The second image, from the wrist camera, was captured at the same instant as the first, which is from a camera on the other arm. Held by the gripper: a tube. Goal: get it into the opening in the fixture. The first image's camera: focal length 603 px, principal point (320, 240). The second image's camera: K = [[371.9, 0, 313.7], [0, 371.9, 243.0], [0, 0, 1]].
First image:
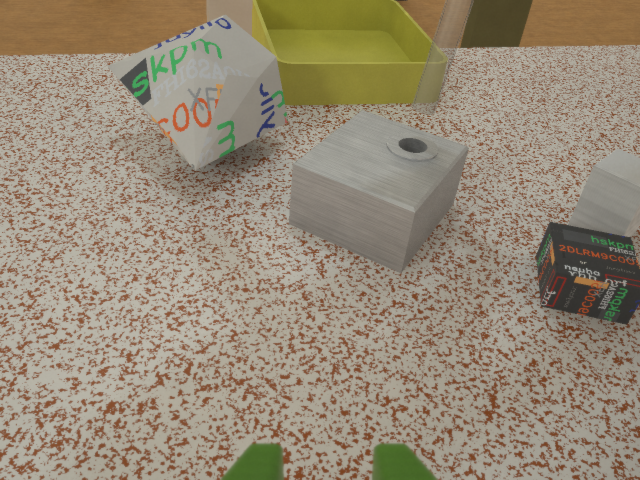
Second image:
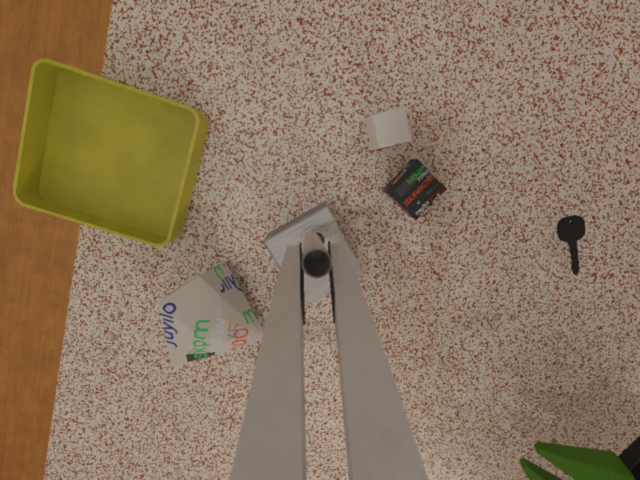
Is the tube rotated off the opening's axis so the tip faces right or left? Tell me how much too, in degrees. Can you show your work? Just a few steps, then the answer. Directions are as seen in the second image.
Tip at (311, 238)
50 mm back along its center line: (312, 243)
If it were straight, that would be at (311, 254)
The difference has a component of 1.0 px right
At about 1.65 px/mm, that's 1.0 / 1.65 = 0.6 mm
Its rear end leans asin(0.6 / 50) = 1° that way, so its tip points left
=> left, 1°
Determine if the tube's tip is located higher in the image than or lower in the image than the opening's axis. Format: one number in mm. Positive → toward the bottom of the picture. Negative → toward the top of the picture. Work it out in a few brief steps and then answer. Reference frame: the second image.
Tip at (311, 238), opening at (316, 240)
Gap along the axis ≈ 15.3 mm
Pushed straight in, it lands at (311, 234)
Its miss has a component of 6.7 px toward the top of the picture
Scale that way ≈ 1.25 px/mm
Offset = 6.7 / 1.25 = 5.4 mm
=> -5.4
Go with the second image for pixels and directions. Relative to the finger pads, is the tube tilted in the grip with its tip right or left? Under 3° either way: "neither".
neither
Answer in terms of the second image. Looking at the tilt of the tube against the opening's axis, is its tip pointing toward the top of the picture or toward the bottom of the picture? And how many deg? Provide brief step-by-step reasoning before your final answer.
Tip at (311, 238)
50 mm back along its center line: (312, 243)
If it were straight, that would be at (311, 254)
The difference has a component of 11.1 px toward the top of the picture
At about 1.6 px/mm, that's 11.1 / 1.6 = 6.9 mm
Its rear end leans asin(6.9 / 50) = 8° that way, so its tip points toward the bottom of the picture
=> down, 8°
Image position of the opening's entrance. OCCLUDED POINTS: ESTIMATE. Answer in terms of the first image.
(412, 145)
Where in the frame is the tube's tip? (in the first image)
(423, 109)
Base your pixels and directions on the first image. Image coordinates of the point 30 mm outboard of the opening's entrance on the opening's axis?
(425, 84)
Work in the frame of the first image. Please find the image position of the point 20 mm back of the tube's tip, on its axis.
(437, 67)
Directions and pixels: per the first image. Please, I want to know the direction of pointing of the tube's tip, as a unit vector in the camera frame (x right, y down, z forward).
[-0.21, 0.79, 0.57]
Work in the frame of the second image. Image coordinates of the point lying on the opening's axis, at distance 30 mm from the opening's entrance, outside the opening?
(316, 249)
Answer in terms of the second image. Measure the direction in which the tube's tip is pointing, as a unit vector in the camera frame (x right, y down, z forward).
[-0.02, -0.08, 1.00]
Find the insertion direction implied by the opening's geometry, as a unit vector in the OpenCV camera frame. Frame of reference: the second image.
[-0.01, -0.21, 0.98]
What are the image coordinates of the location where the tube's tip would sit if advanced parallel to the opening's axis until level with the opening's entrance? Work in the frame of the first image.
(416, 139)
